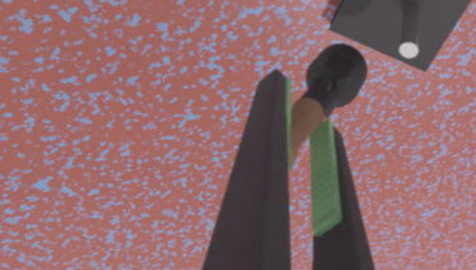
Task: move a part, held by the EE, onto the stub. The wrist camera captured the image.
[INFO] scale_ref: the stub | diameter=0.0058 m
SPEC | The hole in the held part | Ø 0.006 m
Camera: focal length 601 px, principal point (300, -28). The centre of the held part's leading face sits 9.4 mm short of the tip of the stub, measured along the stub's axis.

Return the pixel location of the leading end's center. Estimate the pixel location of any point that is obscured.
(341, 68)
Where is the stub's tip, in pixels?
(408, 50)
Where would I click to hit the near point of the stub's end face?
(410, 42)
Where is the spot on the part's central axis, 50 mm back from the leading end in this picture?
(293, 132)
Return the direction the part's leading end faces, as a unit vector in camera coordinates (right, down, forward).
[0.28, -0.14, 0.95]
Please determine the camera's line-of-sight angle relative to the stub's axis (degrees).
36 deg
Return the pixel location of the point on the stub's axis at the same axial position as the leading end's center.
(407, 68)
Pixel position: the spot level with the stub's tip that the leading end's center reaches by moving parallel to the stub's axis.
(346, 50)
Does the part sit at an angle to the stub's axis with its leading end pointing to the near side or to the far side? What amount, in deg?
Far side, 19 deg
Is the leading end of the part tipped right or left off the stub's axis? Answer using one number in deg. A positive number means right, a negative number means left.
7
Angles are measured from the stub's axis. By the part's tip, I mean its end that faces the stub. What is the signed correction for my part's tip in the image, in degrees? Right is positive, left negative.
-7°
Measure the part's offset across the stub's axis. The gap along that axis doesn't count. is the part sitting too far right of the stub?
no
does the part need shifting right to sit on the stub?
yes
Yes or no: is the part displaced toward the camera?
No
